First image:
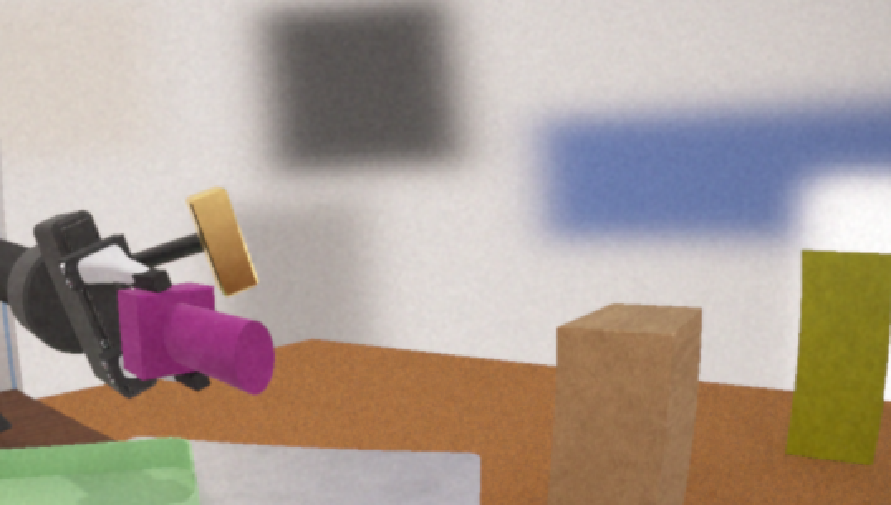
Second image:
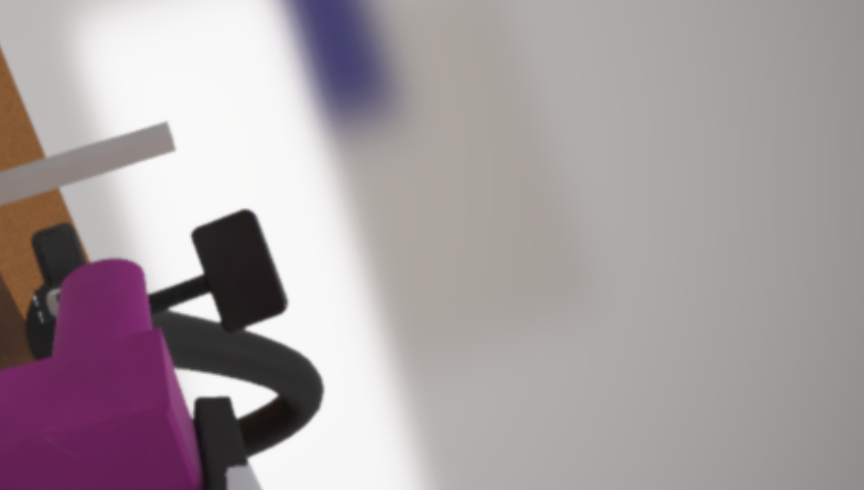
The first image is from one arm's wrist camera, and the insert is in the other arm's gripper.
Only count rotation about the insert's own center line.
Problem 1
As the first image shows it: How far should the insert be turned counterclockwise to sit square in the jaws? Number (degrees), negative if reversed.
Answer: 19
